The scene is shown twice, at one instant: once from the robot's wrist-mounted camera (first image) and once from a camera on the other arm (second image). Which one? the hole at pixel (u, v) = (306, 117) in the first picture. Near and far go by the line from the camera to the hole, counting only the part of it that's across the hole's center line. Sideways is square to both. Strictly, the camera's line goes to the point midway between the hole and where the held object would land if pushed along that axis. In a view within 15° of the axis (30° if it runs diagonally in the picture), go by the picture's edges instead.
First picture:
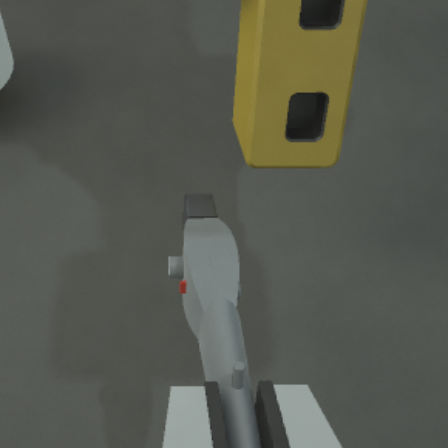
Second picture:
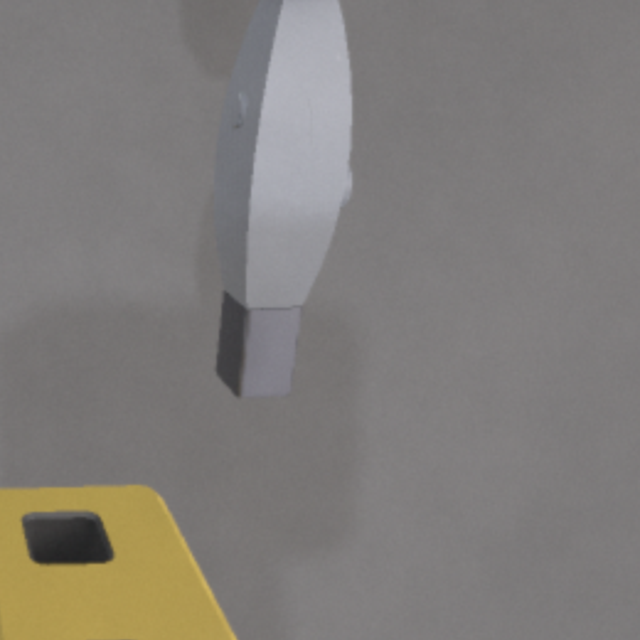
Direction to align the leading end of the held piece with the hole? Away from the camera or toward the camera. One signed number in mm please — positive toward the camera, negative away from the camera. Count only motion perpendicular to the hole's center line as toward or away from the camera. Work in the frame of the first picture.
+8

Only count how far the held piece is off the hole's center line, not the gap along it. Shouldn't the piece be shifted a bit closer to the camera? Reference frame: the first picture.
Yes

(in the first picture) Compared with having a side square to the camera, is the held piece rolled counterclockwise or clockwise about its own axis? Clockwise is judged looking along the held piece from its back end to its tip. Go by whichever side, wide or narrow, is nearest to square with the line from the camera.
Clockwise

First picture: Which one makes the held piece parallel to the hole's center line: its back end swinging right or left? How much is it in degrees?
Left, 1.0°
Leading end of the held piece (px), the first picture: [197, 211]
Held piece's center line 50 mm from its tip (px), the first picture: [226, 375]
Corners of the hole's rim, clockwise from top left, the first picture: [292, 94], [327, 94], [320, 139], [286, 139]
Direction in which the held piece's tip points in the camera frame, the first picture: [-0.01, -0.54, 0.84]
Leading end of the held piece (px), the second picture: [251, 384]
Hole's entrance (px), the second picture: [66, 536]
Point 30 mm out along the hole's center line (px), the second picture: [81, 238]
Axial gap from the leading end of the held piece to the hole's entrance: 10 mm
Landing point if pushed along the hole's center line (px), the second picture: [240, 459]
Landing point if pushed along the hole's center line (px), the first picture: [194, 191]

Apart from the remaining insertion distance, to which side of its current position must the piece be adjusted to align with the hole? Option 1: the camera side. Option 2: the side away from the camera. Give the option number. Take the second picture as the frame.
1

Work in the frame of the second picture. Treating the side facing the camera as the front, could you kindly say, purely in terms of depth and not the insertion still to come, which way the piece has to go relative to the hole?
Toward the front
